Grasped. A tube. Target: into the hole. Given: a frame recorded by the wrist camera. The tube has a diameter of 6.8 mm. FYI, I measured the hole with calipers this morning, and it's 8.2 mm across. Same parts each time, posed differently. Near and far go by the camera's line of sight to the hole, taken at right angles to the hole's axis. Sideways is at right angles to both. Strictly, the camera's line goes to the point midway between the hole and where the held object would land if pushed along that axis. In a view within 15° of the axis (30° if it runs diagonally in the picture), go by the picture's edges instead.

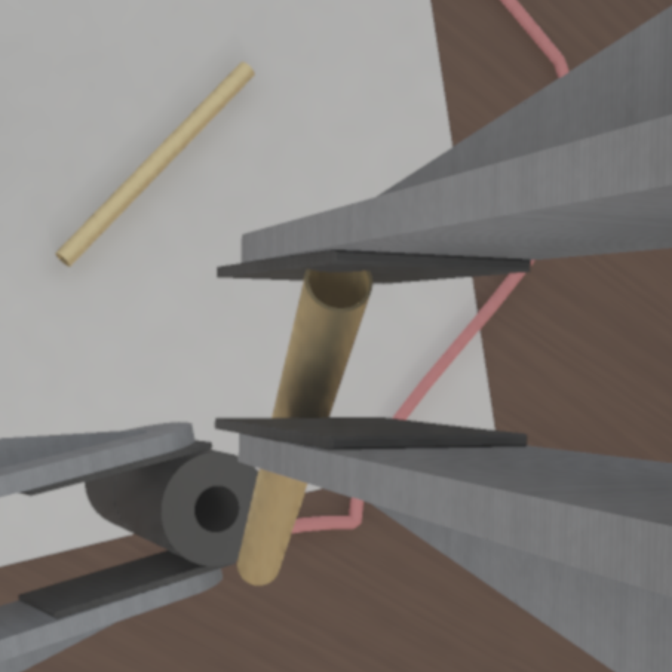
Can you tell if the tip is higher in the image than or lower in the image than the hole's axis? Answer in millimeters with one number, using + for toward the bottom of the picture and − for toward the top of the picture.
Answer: 6

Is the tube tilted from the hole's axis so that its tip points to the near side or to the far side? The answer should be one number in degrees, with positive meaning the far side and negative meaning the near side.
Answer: 24

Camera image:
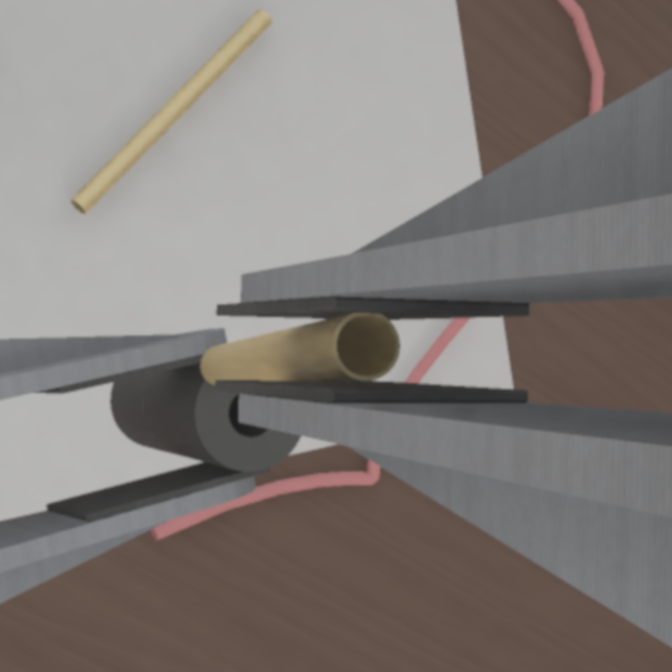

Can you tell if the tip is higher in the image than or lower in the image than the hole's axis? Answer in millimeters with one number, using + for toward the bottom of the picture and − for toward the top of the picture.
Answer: -7

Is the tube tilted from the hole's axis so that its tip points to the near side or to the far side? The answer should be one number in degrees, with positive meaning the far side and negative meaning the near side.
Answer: 11

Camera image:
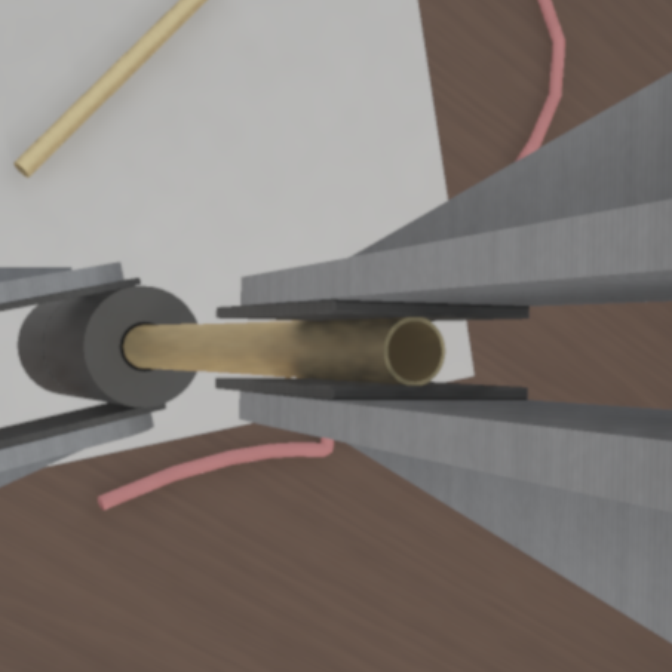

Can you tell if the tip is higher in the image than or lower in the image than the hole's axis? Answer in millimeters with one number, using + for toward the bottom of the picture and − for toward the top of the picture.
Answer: 0

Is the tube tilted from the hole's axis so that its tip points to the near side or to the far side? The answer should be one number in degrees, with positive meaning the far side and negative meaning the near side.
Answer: 0

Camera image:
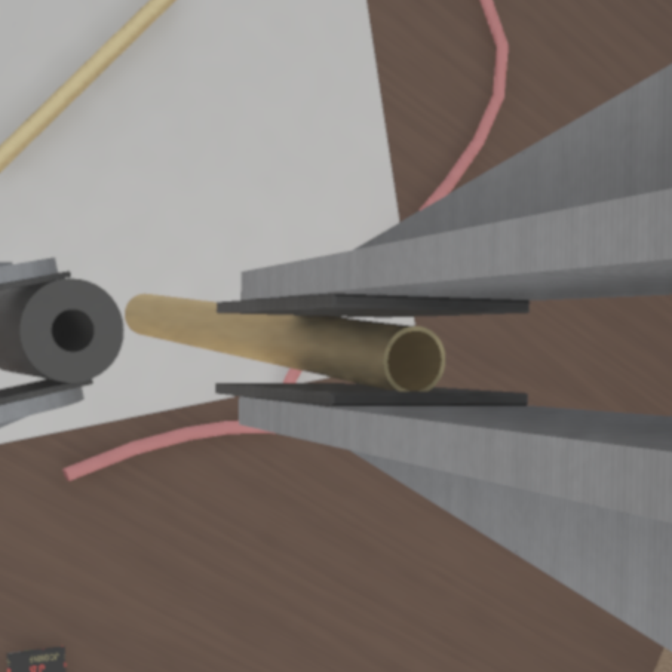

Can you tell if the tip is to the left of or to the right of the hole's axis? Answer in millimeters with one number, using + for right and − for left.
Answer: 2

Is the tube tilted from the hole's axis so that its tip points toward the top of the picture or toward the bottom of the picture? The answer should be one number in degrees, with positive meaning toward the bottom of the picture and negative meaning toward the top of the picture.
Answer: -3

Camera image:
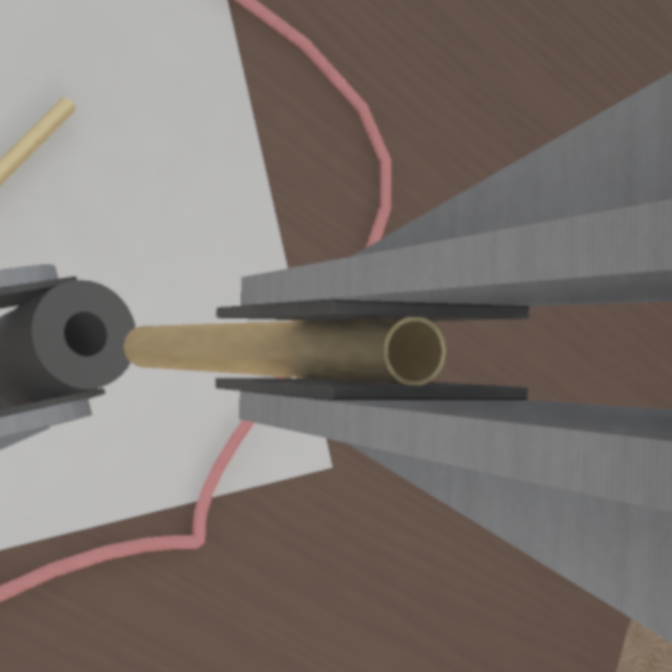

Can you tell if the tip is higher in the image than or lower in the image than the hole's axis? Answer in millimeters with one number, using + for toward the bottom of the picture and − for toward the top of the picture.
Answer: 6

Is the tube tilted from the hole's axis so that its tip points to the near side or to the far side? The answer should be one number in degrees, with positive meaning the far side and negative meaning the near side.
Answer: 11
